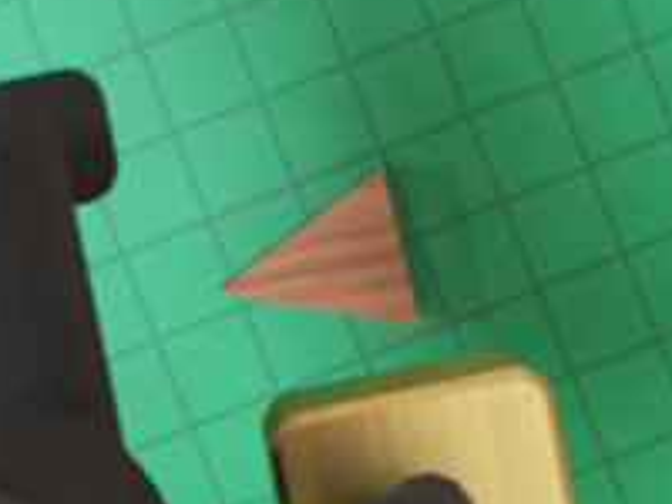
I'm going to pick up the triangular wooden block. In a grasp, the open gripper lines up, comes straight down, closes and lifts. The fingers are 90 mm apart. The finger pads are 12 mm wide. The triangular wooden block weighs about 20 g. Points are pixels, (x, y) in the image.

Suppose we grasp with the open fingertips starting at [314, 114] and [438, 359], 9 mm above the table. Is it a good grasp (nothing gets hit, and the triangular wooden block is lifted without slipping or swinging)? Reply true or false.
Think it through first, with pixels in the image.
Way in: clear.
The fingers overlap it by 13 mm from their tips.
Width at the pads: 49 mm
Once gripped, the pads press on it about 5° from head-on.
Weight: about 20 g
Center of mass: [339, 257], 16 mm horizontally from the middle of where it's gripped
The pads can hold that.
Answer: true
